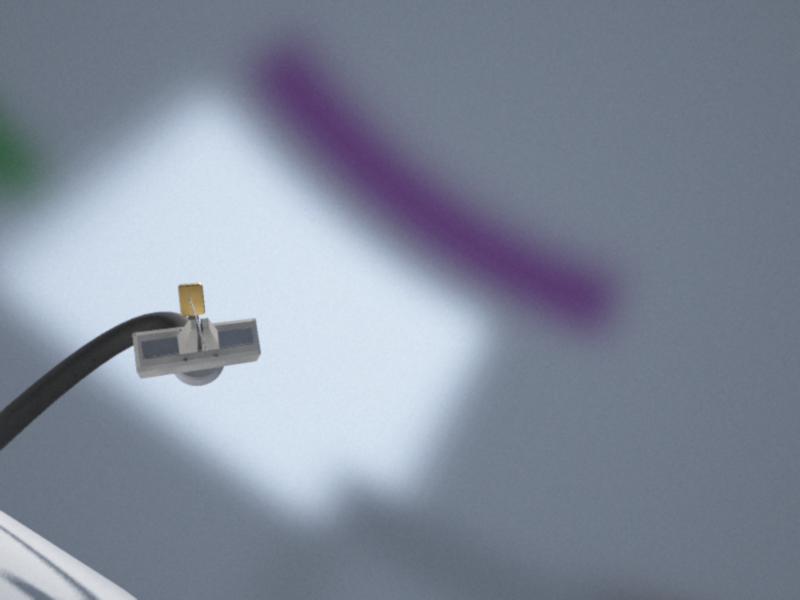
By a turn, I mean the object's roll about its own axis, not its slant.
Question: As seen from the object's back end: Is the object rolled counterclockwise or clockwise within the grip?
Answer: clockwise

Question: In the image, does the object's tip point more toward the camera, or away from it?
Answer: toward

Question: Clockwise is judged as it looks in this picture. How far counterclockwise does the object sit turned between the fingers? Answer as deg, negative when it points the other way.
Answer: 10

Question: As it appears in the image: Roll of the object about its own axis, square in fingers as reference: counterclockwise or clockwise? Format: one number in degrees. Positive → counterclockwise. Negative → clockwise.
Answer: 10

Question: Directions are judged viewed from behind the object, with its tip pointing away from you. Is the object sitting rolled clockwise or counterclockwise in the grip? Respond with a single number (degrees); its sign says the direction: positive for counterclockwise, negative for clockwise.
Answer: -10
